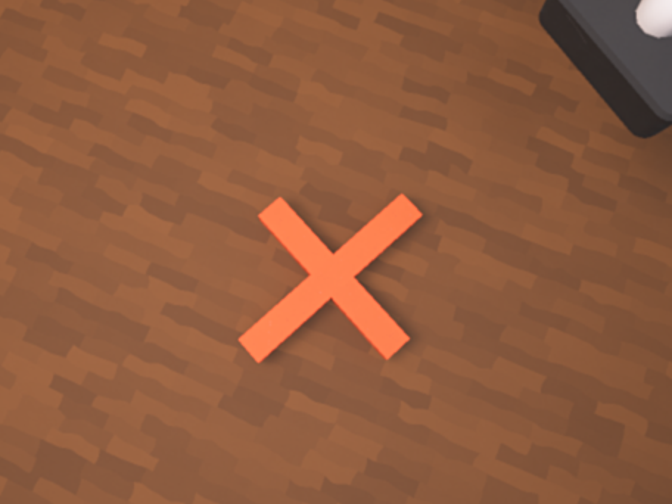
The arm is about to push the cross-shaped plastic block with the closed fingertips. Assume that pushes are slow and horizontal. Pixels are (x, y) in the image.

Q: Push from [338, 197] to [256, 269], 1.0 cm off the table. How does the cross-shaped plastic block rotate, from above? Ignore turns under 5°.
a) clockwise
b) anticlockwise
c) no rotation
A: b
